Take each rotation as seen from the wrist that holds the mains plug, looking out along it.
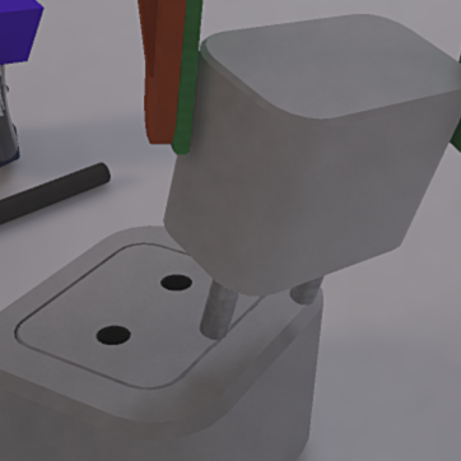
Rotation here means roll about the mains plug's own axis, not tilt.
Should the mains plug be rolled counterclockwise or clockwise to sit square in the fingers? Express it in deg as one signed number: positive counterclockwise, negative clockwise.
-28
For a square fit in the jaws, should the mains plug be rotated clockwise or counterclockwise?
clockwise
